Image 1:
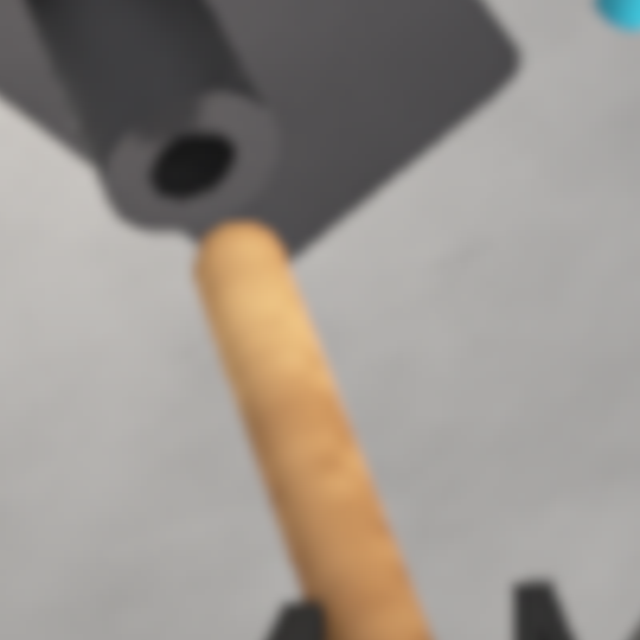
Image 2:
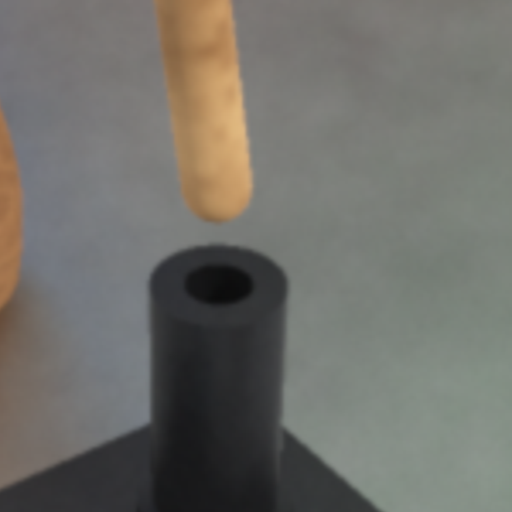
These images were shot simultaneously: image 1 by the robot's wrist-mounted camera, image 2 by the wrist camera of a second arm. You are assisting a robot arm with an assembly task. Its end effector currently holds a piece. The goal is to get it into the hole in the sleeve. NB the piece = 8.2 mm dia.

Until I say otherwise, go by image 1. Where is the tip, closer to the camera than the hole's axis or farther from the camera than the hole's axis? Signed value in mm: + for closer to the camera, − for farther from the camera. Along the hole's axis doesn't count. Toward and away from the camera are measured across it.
0.0

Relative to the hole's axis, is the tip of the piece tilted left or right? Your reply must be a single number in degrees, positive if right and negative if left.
4

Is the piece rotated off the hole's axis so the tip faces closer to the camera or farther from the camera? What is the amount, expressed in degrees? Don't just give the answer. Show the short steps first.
If it were straight, the piece would be seen about 48° from end-on
It's seen about 55° from end-on
Its back end leans 55 - 48 = 7° farther from the camera, so its tip points closer to the camera
Answer: Closer, 7°
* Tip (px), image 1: (226, 234)
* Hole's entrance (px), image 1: (193, 165)
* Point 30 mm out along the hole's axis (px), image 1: (306, 403)
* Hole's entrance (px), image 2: (218, 284)
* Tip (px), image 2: (220, 217)
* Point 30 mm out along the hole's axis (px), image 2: (223, 58)
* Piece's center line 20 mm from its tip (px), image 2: (200, 60)
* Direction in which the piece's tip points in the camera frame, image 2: [0.10, 0.74, 0.66]
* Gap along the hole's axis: 9.6 mm
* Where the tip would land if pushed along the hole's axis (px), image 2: (219, 284)
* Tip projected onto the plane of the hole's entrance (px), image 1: (193, 165)
